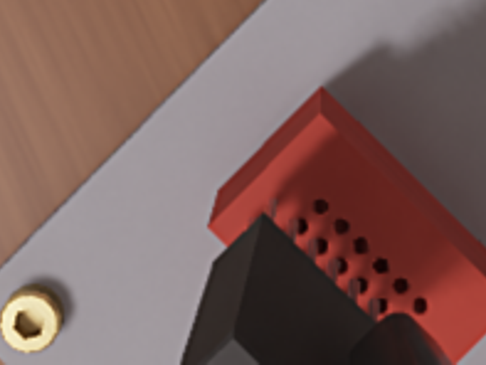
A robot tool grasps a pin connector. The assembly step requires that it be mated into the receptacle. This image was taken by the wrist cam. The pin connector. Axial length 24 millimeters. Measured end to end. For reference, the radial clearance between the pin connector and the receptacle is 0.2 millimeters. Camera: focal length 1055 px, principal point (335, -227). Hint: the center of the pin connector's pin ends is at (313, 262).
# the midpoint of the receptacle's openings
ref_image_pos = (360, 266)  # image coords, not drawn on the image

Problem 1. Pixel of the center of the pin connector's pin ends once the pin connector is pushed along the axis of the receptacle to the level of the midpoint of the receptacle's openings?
(313, 261)
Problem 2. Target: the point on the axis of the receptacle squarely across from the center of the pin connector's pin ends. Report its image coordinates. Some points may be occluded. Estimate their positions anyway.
(360, 268)
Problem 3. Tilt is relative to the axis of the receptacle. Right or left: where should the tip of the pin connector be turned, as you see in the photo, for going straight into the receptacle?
left
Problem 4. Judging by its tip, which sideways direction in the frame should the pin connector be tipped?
Left
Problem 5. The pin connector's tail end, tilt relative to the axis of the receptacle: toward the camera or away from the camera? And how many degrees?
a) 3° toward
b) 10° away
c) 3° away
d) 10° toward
c
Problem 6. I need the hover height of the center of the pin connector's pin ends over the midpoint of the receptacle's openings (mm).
0.3 mm
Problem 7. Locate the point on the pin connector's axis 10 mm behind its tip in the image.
(304, 326)
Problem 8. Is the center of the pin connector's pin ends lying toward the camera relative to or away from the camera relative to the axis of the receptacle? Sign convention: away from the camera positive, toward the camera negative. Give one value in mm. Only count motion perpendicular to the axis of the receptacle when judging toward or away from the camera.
-0.5
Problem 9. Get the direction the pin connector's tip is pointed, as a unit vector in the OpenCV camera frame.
[0.05, -0.05, 1.00]
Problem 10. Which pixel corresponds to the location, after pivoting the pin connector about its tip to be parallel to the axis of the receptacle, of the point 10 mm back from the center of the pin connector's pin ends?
(310, 320)
